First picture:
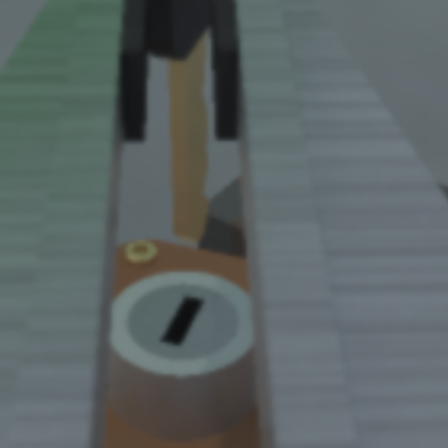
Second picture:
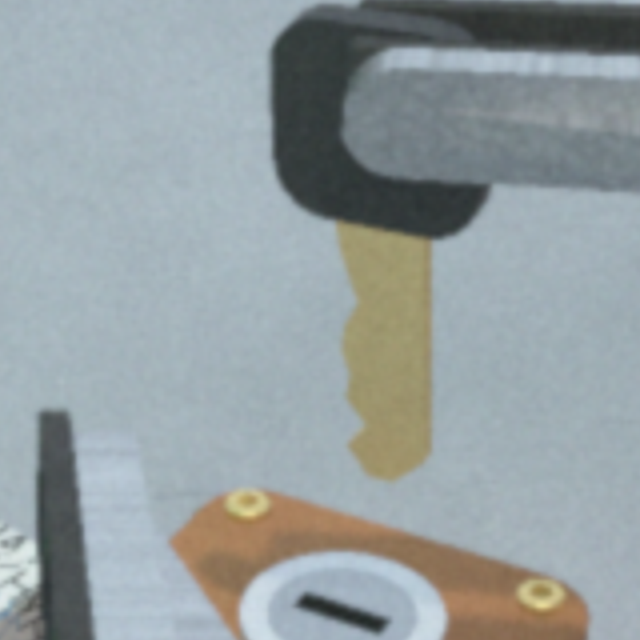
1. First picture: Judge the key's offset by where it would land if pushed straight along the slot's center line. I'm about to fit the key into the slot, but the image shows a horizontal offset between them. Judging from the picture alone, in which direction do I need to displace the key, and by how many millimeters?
Left, 1.4 mm.

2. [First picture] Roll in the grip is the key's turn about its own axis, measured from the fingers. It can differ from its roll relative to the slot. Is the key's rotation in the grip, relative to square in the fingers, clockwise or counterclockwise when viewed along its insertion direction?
Clockwise

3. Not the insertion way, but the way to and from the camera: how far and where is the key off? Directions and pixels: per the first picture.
3.5 mm too close to the camera

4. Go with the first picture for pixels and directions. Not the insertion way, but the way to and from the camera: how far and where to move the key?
3.5 mm farther from the camera

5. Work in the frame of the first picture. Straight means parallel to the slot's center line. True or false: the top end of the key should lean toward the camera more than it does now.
True

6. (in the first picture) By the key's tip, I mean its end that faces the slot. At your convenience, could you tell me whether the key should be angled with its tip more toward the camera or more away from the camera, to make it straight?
Away

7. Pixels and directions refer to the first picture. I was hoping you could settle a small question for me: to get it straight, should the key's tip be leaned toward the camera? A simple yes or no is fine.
No
